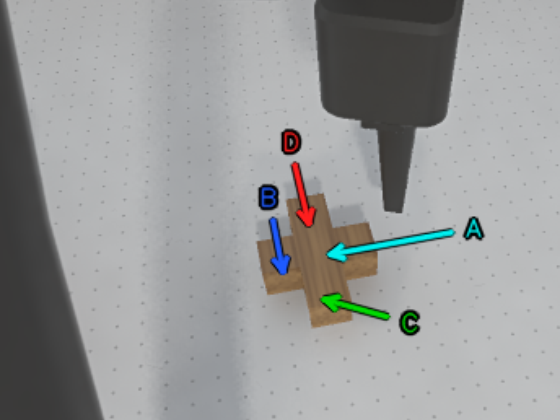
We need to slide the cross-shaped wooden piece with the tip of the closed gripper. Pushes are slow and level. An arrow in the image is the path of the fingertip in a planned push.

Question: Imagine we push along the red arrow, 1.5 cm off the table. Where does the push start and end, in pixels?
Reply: From (294, 164) to (308, 223)

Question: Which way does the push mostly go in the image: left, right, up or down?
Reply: down

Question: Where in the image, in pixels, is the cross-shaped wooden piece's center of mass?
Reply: (318, 258)

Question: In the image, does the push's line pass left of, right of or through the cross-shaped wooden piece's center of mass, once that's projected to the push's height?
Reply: Through it

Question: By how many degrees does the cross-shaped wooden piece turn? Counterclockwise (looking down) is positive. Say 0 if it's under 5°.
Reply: 0
